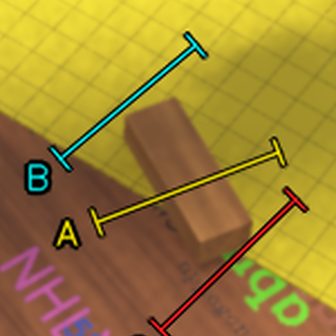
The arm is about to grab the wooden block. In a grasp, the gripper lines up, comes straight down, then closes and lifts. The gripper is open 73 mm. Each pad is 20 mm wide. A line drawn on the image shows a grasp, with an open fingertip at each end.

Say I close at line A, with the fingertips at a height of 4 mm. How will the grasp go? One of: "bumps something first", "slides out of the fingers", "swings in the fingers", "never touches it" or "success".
success
